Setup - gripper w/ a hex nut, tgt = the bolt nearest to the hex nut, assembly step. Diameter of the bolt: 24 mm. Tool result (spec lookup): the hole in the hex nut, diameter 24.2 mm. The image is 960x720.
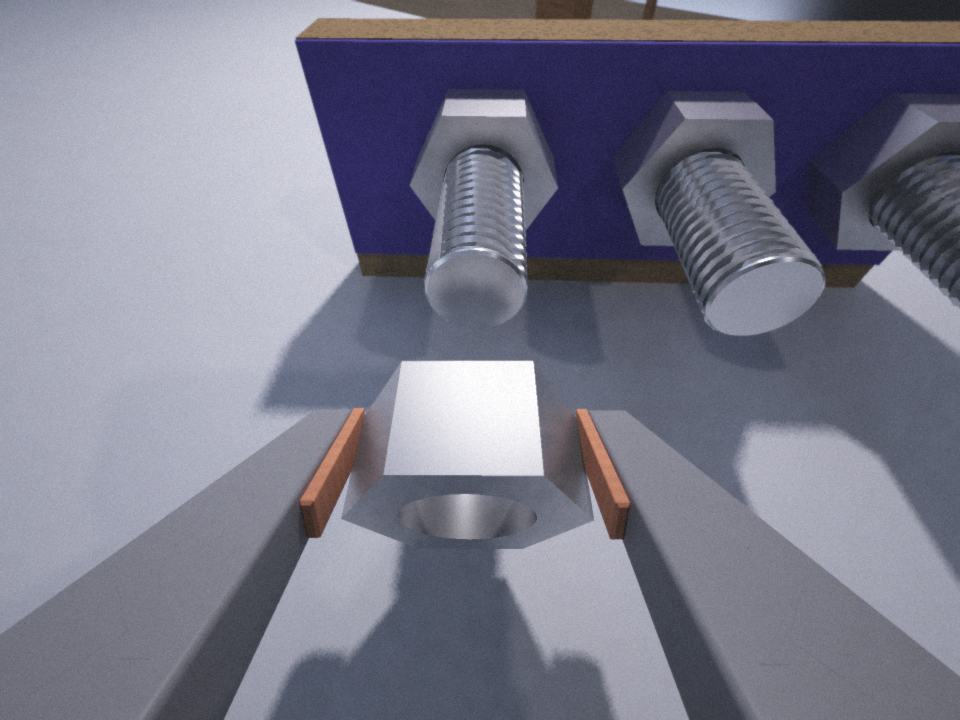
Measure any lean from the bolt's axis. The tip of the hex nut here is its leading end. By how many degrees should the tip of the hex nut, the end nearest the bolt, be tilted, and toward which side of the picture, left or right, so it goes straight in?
2° to the right
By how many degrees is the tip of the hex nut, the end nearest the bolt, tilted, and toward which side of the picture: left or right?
2° to the left
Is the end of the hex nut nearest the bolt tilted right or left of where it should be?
left
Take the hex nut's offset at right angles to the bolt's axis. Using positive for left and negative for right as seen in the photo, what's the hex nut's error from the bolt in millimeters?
-1 mm
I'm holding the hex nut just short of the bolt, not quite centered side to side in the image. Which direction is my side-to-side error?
Rightward.
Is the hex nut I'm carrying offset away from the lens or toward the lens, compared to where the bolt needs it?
It's offset away from the lens.
